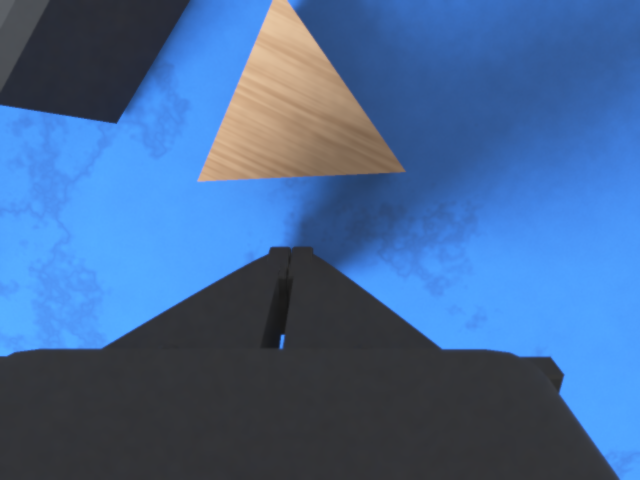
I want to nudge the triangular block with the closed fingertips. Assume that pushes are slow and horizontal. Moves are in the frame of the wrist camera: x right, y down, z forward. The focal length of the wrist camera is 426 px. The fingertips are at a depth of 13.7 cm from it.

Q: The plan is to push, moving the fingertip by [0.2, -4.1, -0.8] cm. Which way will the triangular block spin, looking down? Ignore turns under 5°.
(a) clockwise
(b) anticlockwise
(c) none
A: c

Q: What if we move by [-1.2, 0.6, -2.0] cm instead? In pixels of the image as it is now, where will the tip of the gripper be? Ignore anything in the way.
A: [245, 299]
